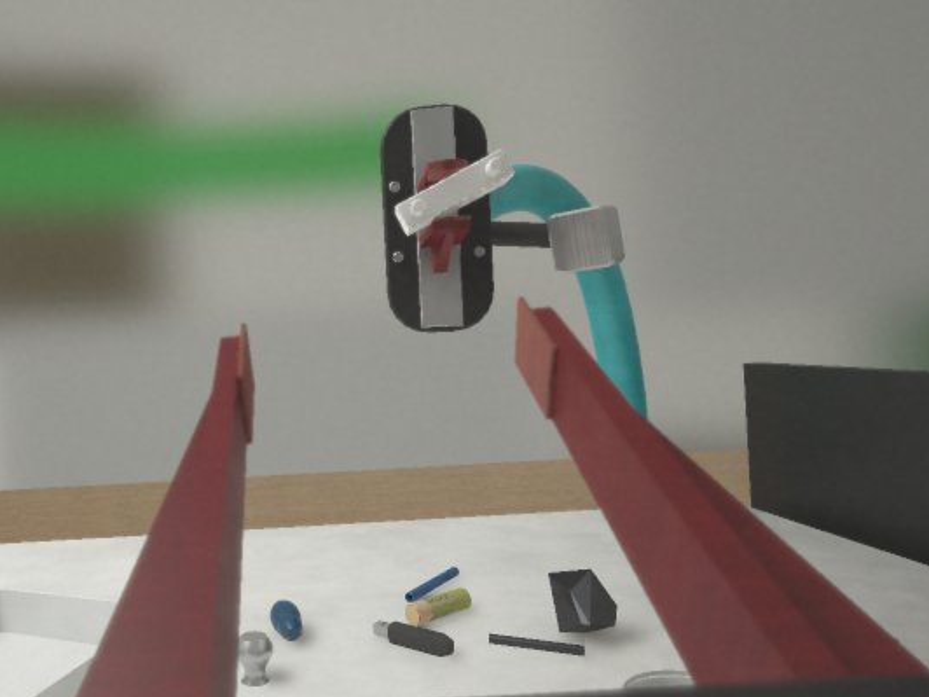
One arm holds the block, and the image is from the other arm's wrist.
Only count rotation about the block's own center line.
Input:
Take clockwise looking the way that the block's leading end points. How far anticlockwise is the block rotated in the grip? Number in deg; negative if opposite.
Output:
-25
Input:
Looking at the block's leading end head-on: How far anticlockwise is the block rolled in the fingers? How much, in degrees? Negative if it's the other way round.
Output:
+25
